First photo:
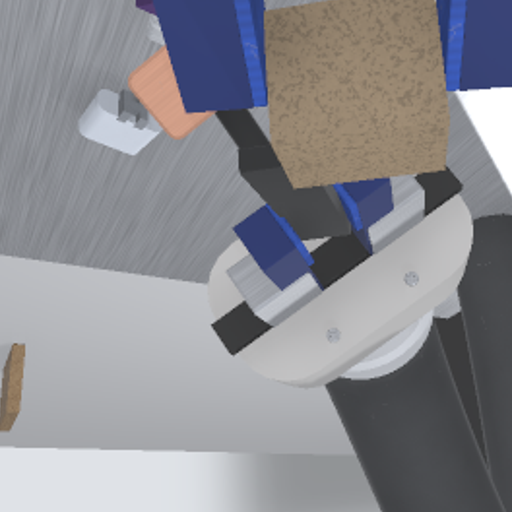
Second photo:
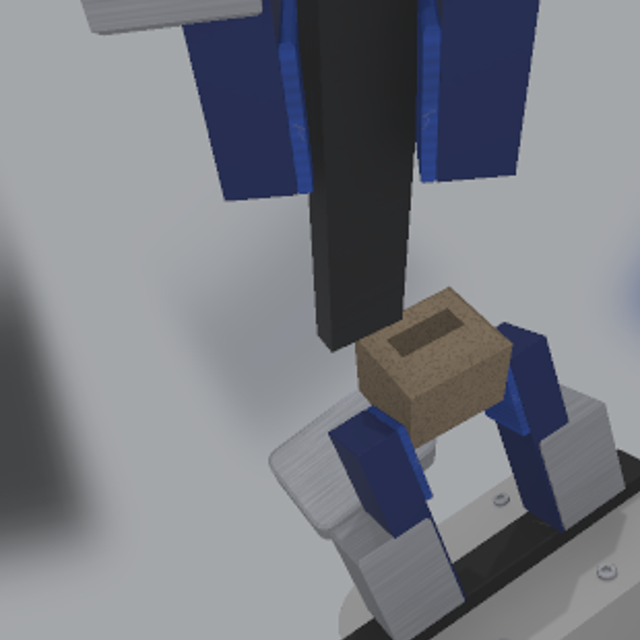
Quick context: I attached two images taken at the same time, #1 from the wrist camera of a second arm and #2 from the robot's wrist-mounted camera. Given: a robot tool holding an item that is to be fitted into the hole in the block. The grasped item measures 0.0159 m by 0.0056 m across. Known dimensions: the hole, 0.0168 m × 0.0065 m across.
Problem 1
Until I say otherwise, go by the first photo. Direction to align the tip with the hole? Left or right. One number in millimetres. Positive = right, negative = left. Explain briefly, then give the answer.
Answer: Tip at [272, 155], hole at [359, 131]
Gap along the axis ≈ 19.3 mm
Pushed straight in, it lands at [251, 116]
Its miss has a component of 95.4 px left
Scale that way ≈ 5.33 px/mm
Offset = 95.4 / 5.33 = 17.9 mm
Answer: 17.9
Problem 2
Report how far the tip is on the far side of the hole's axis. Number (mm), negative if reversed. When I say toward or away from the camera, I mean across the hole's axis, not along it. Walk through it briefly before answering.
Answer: The first photo: tip at [272, 155], hole at [359, 131]
The second photo: tip at [359, 328], hole at [425, 332]
Let g be the gap along the axis, d the offset away from the first photo's camera, and s the offset to the right in the first photo
s ≈ -17.9 mm
In the first photo it looks 0.8 mm out along the axis: 0.42 g - 0.9 d - 0.15 s = 0.8
In the second photo it looks 0.6 mm out along the axis: 0.68 g - 0.68 d + 0.27 s = 0.6
Solving: g = 18.9 mm, d = 10.9 mm
Answer: 10.9
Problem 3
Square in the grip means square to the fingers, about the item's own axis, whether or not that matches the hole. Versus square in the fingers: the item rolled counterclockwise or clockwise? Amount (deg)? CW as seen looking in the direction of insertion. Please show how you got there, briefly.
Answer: Across its tip, its midline runs from [238, 160] to [307, 150]
Square in the fingers, that would run from [244, 177] to [301, 133]
So it's rolled about 31° counterclockwise
Answer: Counterclockwise, 31°
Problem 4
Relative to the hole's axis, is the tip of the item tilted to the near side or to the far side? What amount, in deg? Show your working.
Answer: Tip at [272, 155]
50 mm back along its center line: [316, 217]
If it were straight, that would be at [308, 222]
The difference has a component of 1.3 px to the far side
At about 3.27 px/mm, that's 1.3 / 3.27 = 0.4 mm
Its rear end leans asin(0.4 / 50) = 0° that way
Answer: 0°
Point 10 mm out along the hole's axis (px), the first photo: [363, 153]
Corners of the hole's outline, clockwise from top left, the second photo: [386, 339], [447, 307], [465, 324], [402, 357]
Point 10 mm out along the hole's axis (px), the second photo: [426, 300]
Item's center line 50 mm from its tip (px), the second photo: [361, 76]
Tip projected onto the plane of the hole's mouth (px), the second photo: [364, 390]
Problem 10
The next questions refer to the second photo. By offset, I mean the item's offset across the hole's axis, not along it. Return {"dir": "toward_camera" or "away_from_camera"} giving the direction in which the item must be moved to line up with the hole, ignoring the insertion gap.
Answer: {"dir": "away_from_camera"}
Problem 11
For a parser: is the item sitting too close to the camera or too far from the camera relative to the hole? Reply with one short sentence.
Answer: It is too close to the camera.
